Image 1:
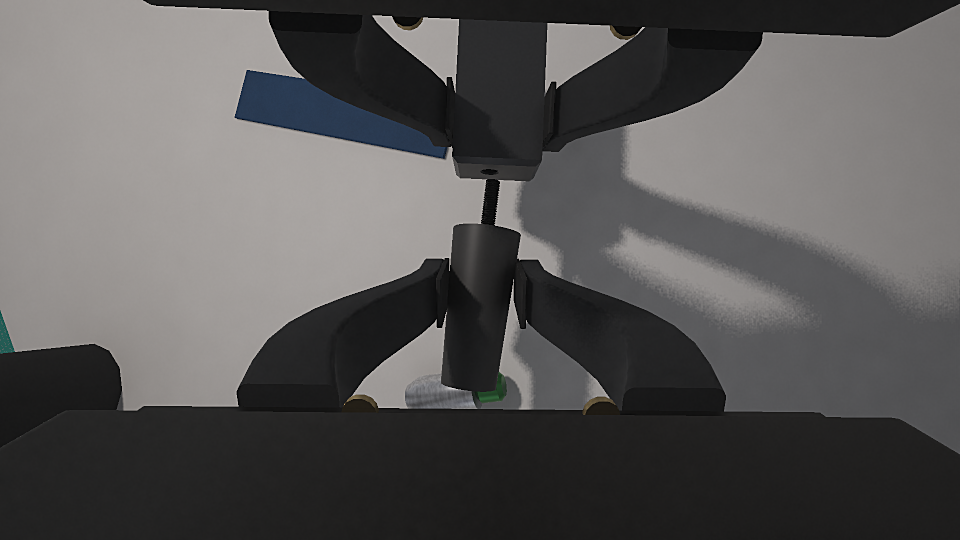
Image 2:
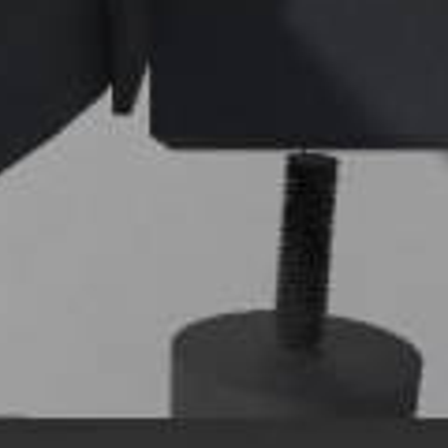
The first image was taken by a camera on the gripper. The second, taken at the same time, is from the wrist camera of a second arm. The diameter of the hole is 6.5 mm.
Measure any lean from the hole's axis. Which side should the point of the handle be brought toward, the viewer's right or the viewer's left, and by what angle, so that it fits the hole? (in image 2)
The viewer's left, 4°

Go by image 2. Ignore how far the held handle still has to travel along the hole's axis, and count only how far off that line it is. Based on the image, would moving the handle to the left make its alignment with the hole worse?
No
